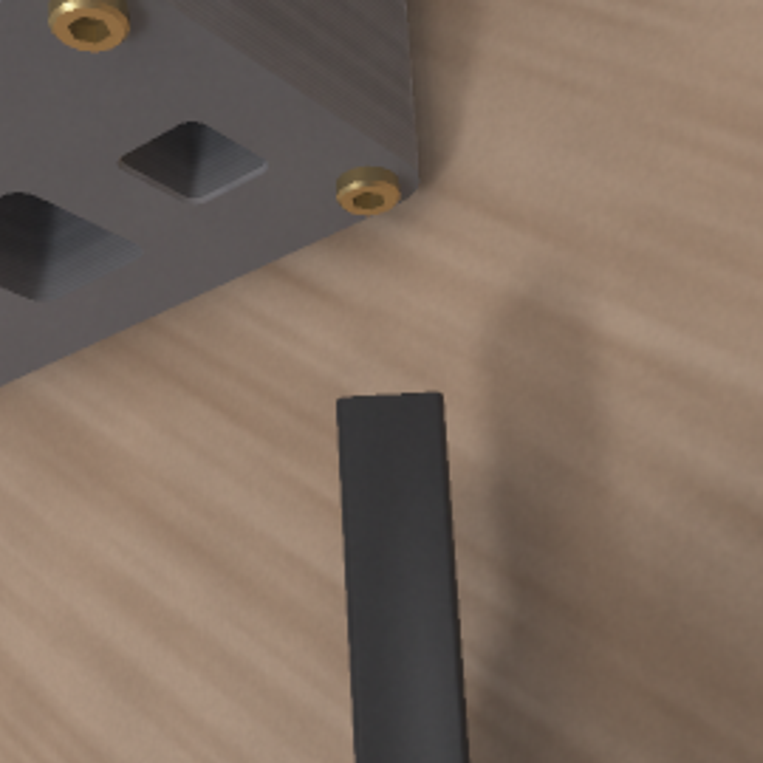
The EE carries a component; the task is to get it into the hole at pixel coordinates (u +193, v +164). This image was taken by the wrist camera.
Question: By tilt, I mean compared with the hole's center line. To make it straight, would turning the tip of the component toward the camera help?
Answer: Yes

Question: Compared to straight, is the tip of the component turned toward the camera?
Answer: No

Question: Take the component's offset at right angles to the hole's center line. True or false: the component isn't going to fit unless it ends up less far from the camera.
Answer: False

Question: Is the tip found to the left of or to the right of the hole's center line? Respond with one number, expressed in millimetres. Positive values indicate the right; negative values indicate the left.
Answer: 17.5

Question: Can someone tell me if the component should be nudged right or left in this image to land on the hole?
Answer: It should be nudged left.

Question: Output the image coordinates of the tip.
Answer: (390, 416)

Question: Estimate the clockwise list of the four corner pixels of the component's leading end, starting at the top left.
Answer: (335, 396), (443, 390), (443, 435), (341, 441)

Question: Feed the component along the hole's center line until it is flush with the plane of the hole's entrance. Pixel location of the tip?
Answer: (369, 104)

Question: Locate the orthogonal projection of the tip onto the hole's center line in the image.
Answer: (206, 462)
